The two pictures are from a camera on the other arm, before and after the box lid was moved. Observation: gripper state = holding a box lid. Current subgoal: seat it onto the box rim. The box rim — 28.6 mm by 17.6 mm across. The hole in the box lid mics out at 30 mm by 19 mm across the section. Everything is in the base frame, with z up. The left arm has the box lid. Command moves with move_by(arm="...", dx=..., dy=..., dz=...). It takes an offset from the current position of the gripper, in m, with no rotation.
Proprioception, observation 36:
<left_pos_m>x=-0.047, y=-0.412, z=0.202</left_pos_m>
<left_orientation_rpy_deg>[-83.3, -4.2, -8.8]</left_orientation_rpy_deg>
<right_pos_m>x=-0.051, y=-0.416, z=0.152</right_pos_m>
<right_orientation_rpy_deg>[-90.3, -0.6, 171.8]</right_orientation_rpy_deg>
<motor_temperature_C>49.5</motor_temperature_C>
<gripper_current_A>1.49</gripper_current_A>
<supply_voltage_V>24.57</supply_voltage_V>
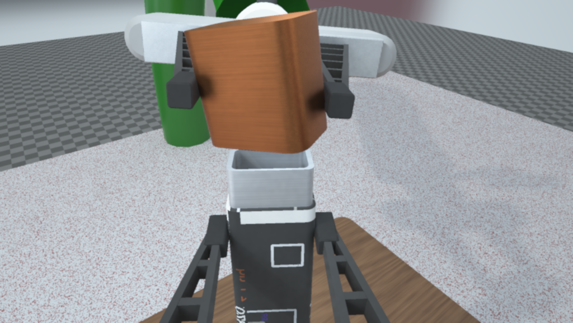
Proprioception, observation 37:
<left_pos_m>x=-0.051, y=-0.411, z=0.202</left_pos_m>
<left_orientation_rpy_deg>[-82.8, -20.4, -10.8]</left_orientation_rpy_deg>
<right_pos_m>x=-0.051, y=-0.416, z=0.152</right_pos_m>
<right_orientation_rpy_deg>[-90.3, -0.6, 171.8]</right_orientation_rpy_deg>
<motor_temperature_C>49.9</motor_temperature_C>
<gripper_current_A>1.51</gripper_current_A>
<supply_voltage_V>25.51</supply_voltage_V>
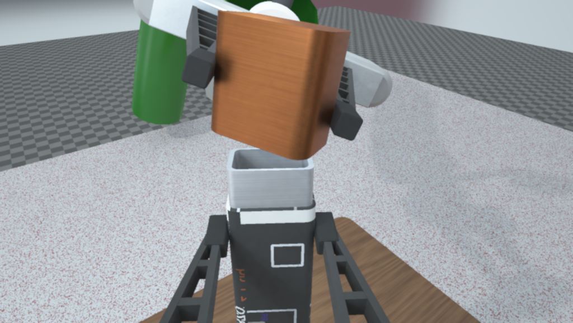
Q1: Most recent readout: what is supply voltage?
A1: 25.51 V

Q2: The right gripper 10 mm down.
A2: move_by(arm="right", dx=0.000, dy=0.000, dz=-0.010)
